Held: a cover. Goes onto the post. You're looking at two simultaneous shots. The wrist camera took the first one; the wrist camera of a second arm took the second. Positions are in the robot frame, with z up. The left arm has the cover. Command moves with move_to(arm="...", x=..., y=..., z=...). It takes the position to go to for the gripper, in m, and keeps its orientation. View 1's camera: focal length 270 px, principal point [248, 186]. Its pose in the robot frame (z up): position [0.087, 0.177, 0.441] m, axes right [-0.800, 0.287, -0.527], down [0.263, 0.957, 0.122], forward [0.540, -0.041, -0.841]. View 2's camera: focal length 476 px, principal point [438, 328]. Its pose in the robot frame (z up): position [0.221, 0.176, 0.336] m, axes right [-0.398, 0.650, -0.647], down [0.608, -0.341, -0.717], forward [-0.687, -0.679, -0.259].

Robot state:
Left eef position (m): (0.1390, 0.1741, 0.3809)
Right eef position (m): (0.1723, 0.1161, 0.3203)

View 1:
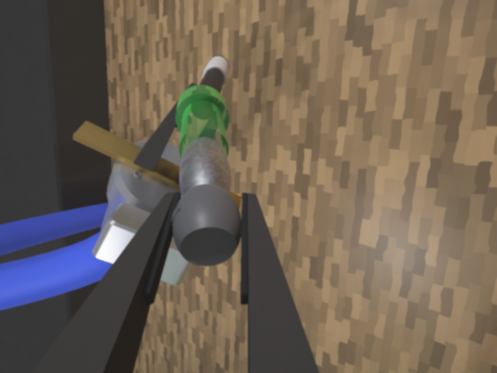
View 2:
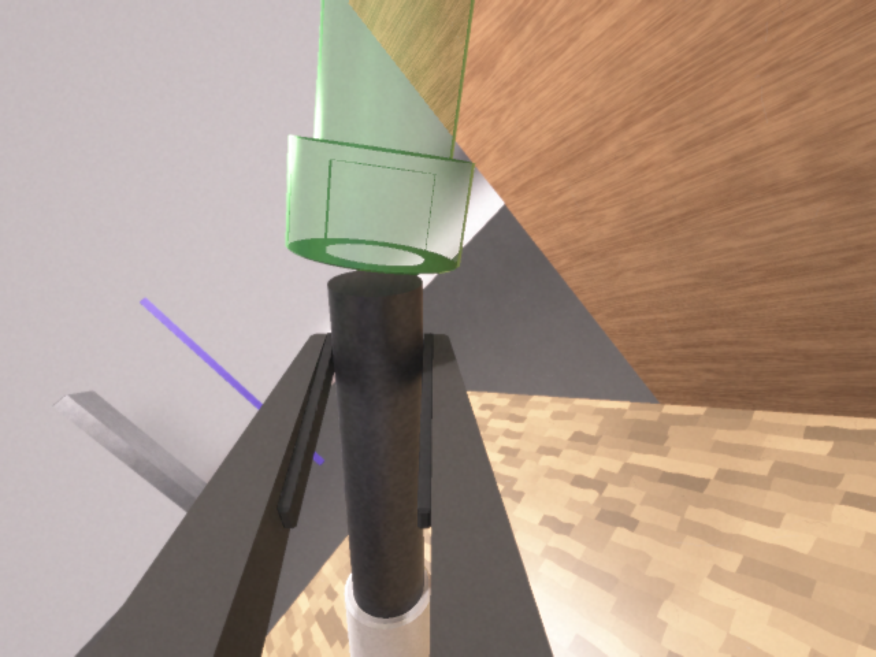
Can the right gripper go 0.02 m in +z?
move_to(arm="right", x=0.1723, y=0.1161, z=0.3403)

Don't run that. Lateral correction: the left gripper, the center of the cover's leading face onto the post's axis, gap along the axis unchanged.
move_to(arm="left", x=0.1390, y=0.1740, z=0.3810)
